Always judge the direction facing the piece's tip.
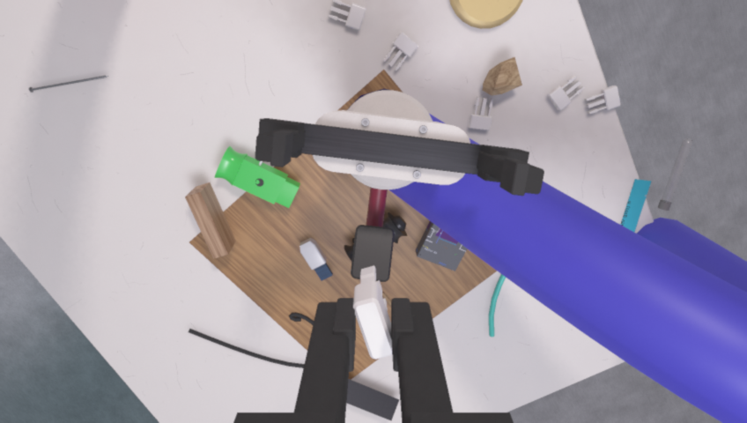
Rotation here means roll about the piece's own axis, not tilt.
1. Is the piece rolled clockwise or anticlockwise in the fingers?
Clockwise
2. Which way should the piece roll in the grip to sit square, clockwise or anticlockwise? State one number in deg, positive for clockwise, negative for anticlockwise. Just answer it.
-17
